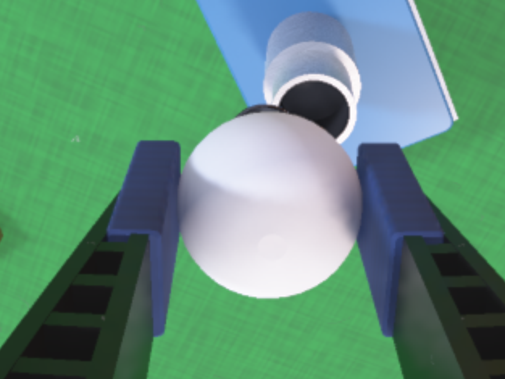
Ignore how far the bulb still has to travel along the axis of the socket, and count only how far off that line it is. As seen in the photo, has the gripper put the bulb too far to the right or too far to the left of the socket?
It has put it too far to the left.
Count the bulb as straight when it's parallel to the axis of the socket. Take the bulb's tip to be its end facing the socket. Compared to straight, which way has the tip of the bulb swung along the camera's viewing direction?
Away from the camera
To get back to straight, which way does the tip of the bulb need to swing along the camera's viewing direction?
Toward the camera
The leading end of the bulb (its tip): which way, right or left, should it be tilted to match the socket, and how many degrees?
Right, 3°
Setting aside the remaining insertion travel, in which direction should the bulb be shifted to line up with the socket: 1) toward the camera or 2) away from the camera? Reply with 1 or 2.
2
